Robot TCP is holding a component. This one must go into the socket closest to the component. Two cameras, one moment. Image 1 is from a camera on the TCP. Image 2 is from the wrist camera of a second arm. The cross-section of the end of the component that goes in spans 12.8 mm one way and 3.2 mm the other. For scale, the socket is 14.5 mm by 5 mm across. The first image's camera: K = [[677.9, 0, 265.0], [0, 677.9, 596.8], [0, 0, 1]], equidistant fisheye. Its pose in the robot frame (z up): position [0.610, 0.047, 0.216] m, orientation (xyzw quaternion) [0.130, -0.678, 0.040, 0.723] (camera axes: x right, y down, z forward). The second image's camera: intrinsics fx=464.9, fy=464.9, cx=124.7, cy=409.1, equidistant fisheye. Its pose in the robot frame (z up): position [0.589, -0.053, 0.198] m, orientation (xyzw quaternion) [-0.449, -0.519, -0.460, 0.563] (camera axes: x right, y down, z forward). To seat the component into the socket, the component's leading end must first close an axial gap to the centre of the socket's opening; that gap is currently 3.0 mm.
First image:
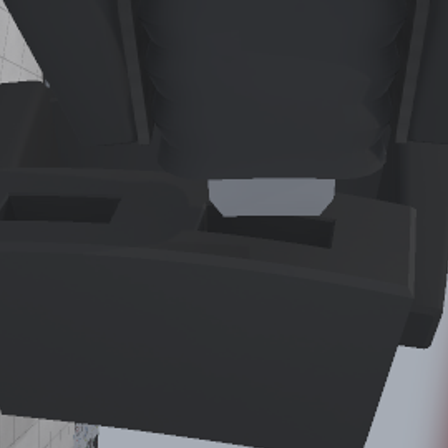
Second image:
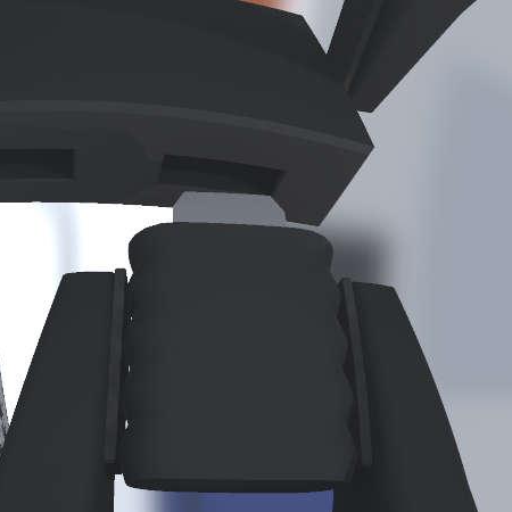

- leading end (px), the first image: (271, 208)
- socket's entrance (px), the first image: (266, 223)
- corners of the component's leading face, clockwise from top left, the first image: (224, 202), (317, 201), (319, 215), (223, 216)
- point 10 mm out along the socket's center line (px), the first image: (271, 151)
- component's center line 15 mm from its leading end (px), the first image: (271, 90)
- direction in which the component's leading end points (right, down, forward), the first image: [0.00, 0.33, 0.94]
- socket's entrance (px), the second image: (221, 177)
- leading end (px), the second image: (226, 200)
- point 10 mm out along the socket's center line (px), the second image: (231, 241)
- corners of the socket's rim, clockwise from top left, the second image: (164, 155), (284, 172), (270, 198), (158, 185)
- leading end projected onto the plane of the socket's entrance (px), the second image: (223, 182)
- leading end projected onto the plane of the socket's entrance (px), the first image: (269, 228)
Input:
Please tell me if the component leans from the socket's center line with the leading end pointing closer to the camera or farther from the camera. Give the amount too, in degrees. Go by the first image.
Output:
1° farther
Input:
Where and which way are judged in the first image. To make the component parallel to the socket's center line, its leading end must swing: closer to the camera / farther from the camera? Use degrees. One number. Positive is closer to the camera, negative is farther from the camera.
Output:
1
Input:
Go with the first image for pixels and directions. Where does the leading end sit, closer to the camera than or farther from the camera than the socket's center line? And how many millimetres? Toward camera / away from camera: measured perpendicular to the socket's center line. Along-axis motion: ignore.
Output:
0.9 mm closer
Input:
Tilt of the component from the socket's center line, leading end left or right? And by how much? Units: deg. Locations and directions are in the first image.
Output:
3° right
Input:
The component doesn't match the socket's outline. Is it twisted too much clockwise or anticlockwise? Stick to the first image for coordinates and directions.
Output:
anticlockwise
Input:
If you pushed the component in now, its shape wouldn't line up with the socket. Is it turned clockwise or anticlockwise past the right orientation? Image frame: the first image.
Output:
It's turned anticlockwise past it.
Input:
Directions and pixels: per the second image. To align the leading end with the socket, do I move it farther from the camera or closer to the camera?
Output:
closer
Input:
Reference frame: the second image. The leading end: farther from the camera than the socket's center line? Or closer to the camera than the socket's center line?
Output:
farther
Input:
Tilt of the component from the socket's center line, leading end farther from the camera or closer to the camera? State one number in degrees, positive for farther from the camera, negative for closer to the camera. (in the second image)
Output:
0
